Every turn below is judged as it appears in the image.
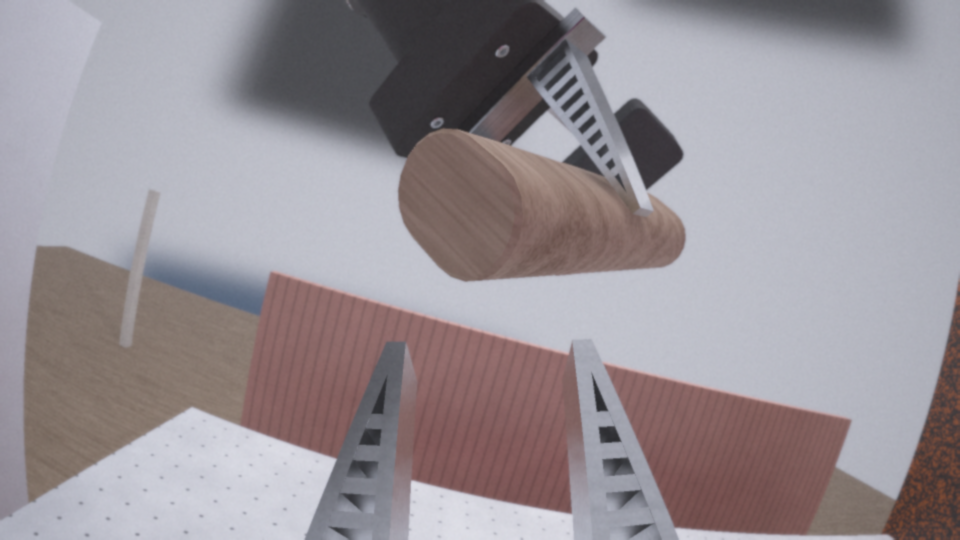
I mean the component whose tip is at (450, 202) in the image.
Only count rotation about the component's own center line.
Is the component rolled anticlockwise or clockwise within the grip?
anticlockwise
